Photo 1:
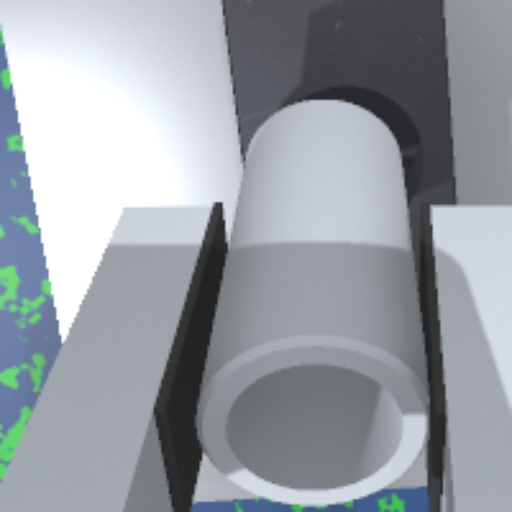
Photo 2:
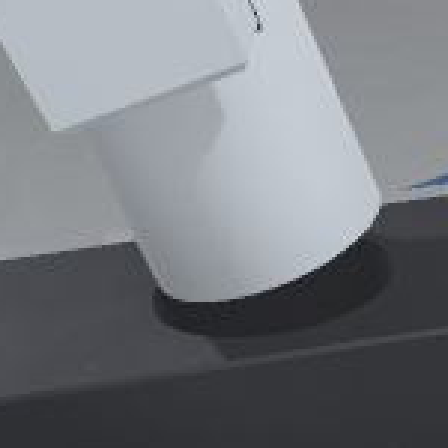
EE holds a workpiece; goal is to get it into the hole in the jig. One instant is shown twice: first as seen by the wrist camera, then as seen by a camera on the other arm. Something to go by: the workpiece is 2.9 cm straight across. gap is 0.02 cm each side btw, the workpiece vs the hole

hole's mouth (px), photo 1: x=347, y=160
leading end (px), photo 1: x=324, y=168
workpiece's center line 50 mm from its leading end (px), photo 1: x=317, y=372
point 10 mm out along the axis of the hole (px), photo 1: x=344, y=179
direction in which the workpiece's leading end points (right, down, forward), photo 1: [-0.05, -0.44, 0.90]
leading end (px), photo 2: x=270, y=235
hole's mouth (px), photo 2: x=274, y=281
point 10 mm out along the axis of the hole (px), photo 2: x=258, y=206
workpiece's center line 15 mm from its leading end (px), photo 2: x=219, y=129
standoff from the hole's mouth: 0.0044 m
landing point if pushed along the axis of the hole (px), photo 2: x=276, y=267
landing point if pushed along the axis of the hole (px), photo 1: x=325, y=160
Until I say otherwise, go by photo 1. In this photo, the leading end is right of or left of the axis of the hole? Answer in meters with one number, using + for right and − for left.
-0.0041
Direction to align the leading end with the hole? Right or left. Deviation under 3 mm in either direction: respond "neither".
right
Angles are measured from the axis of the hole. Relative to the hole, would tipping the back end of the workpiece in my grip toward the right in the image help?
No
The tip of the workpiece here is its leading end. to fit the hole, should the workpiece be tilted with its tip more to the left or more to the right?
right
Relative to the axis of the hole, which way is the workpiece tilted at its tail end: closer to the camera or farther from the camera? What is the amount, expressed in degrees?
farther, 12°
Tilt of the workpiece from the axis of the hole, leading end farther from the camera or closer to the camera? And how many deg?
closer, 12°
